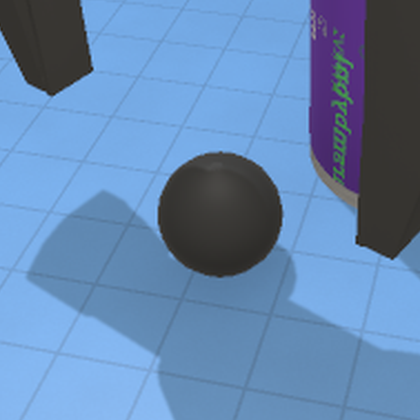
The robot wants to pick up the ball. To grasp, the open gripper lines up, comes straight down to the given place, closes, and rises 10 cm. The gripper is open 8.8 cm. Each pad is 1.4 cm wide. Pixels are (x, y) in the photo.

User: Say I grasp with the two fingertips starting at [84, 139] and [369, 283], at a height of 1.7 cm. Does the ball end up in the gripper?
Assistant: Yes
